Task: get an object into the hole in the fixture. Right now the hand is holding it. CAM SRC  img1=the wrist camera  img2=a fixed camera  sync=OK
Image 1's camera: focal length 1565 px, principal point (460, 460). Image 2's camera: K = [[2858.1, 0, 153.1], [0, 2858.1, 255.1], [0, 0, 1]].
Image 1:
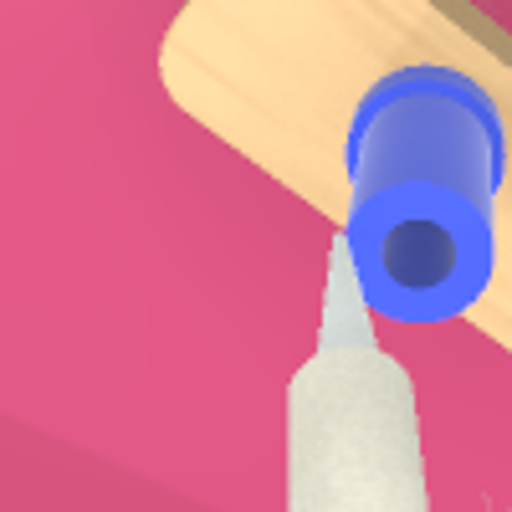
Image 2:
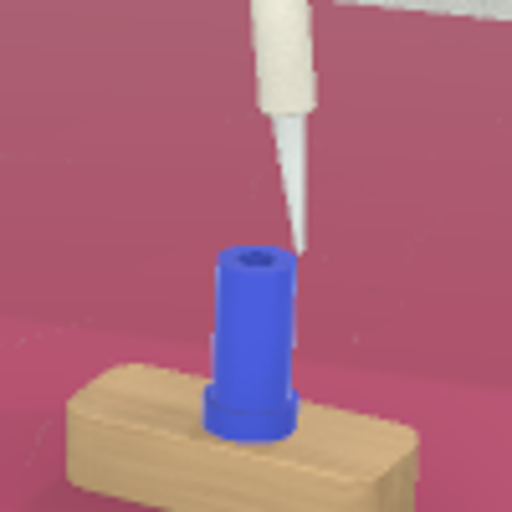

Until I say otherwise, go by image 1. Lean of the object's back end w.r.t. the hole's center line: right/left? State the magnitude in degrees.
right, 7 degrees
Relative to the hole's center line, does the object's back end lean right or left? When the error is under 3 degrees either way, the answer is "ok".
right
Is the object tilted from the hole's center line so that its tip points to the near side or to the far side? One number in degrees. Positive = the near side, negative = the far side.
5
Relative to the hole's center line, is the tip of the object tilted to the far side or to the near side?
near side
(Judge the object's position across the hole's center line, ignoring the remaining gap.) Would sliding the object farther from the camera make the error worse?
No
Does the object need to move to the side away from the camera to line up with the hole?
Yes
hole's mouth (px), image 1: (418, 254)
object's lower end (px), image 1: (339, 238)
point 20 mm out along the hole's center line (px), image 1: (413, 324)
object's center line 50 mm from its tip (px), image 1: (357, 485)
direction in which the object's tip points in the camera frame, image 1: [-0.10, -0.59, 0.80]
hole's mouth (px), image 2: (256, 259)
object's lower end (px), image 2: (299, 251)
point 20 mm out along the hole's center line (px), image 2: (260, 178)
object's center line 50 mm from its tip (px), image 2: (282, 43)
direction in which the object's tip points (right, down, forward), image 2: [0.09, 0.95, 0.28]
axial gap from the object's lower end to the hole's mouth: 2.5 mm
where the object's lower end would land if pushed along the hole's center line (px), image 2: (299, 261)
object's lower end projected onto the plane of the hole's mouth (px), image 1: (341, 230)
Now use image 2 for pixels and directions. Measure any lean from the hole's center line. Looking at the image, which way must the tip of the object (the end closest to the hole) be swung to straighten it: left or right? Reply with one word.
left
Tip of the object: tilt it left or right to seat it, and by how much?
Left by 7°
